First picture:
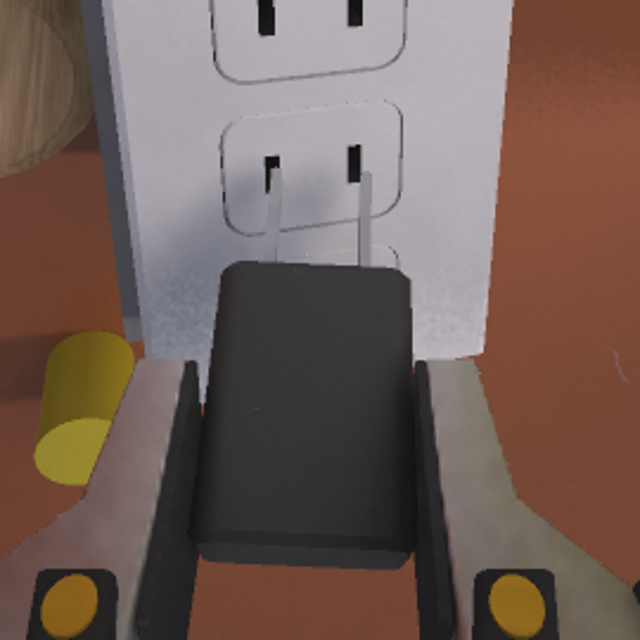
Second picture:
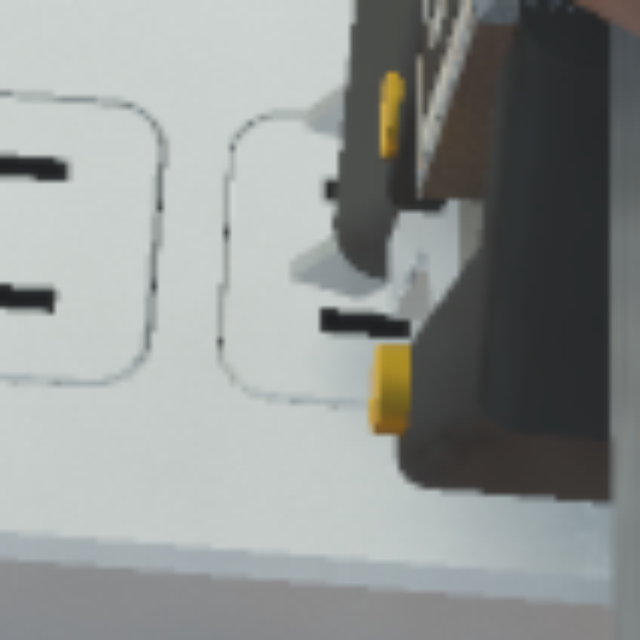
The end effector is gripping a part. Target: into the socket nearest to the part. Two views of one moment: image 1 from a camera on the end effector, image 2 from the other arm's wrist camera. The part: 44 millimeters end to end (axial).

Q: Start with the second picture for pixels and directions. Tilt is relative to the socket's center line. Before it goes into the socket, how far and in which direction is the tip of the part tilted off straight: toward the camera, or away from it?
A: 10.1° away from the camera

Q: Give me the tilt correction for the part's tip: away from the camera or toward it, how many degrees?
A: Toward the camera, 10.1°

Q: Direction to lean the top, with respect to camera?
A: Away from the camera.

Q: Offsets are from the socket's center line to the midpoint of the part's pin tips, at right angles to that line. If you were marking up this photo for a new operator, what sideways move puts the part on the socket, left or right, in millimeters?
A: Right, 3.4 mm

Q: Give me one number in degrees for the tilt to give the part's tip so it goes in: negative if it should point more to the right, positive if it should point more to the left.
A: -25.3°

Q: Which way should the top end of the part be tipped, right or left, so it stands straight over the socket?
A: It should be tipped left.

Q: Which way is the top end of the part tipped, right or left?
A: It's tipped right.
